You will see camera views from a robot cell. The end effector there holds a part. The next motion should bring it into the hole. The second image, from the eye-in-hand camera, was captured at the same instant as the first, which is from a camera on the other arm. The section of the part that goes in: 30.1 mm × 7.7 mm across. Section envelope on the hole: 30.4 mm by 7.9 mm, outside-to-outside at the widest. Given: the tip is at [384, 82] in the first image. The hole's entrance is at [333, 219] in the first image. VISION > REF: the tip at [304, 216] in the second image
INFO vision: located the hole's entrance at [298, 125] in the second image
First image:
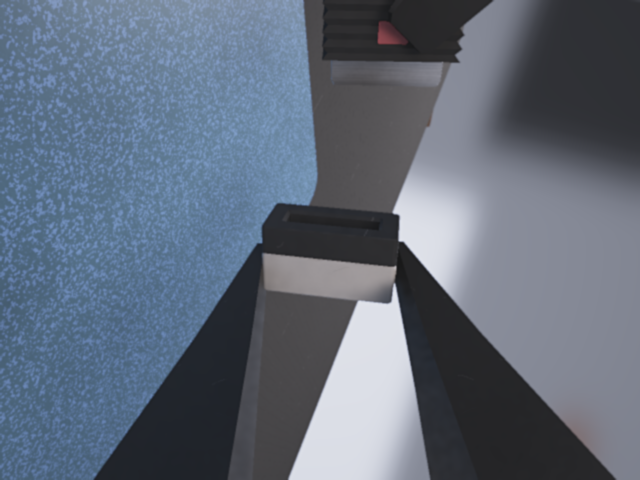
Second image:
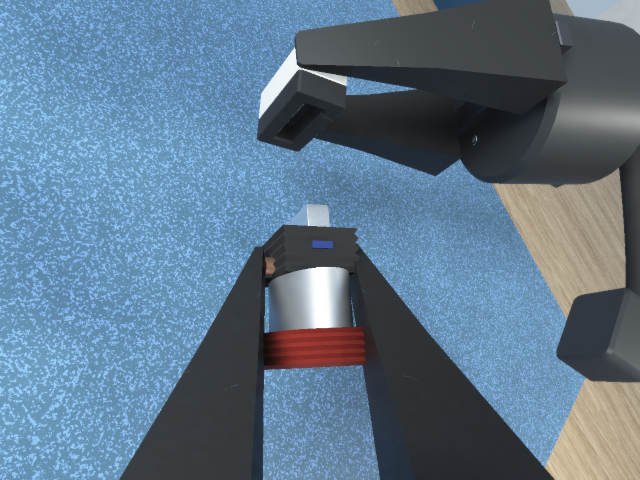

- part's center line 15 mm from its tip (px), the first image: [388, 25]
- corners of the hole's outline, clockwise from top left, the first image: [290, 210], [380, 219], [378, 229], [285, 220]
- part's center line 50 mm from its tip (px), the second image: [310, 358]
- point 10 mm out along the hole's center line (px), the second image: [296, 147]
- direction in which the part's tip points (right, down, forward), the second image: [-0.05, -0.97, 0.25]
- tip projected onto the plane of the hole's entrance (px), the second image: [311, 110]
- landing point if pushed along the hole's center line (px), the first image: [372, 222]
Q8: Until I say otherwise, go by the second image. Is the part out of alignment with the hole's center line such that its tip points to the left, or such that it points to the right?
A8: left
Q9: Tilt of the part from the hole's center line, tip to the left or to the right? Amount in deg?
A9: left, 6 degrees
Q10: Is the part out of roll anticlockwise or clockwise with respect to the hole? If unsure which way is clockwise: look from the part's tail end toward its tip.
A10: anticlockwise
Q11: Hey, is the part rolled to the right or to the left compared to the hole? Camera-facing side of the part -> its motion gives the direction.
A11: left
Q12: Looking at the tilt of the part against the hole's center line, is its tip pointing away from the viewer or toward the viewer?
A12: toward
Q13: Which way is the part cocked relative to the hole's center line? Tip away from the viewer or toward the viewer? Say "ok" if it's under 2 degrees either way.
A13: toward
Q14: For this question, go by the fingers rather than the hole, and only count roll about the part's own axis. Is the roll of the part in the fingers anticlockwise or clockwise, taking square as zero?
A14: clockwise
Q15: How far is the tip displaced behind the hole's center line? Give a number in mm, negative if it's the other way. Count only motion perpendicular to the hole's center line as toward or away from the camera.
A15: -11.7
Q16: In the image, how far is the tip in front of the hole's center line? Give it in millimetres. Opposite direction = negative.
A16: 11.7
